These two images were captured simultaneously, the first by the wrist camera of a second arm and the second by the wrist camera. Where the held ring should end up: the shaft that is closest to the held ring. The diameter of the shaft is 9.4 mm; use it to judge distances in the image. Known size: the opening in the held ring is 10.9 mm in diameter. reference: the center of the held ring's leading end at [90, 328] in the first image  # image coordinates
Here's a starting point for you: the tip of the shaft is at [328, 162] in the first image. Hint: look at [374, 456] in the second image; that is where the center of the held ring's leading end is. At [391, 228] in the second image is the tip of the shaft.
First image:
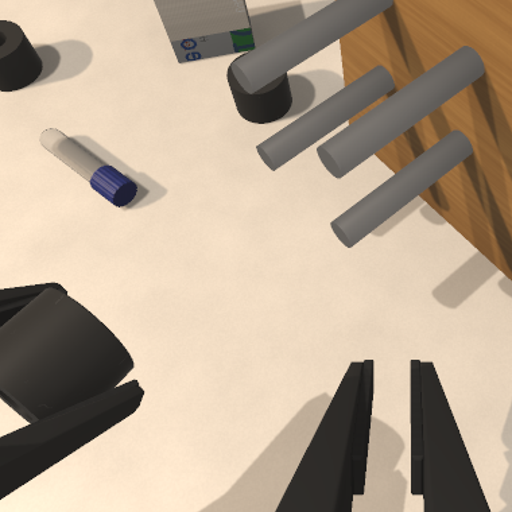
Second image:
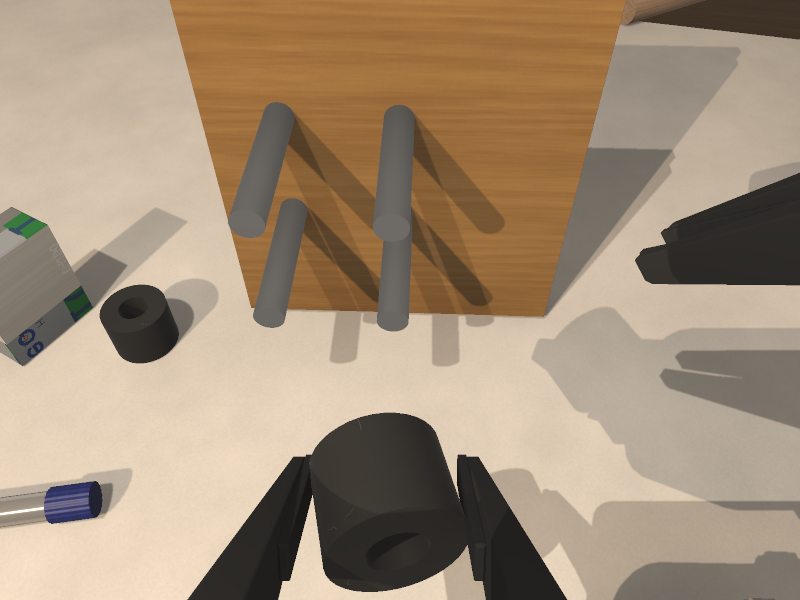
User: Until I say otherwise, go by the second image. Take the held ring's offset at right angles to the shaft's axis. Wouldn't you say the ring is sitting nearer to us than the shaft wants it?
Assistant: Yes

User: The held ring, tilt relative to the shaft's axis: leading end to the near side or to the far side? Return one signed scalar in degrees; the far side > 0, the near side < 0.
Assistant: 10.1

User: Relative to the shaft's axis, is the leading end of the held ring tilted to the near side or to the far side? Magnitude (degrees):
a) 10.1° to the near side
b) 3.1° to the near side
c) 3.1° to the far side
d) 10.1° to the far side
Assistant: d

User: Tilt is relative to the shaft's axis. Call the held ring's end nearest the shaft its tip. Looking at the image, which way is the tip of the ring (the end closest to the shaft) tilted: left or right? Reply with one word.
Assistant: left

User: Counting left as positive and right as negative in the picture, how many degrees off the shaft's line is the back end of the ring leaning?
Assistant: -14.5°

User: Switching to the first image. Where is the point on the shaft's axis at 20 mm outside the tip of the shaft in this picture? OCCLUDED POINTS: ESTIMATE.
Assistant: [262, 210]

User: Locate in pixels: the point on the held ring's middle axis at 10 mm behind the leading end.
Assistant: [51, 365]

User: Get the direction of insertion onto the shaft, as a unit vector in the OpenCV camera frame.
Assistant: [0.74, -0.57, 0.36]

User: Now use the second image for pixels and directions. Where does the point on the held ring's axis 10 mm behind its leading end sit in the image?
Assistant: [386, 503]

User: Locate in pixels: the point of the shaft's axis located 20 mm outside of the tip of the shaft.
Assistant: [387, 286]

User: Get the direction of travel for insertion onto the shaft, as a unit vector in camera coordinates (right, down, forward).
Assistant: [0.04, -0.75, 0.67]

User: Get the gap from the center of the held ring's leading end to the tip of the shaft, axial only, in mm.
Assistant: 64

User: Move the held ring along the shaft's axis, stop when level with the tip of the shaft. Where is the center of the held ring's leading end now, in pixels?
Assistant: [391, 225]

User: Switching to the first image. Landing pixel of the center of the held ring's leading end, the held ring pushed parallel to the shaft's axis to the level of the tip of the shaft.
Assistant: [328, 160]
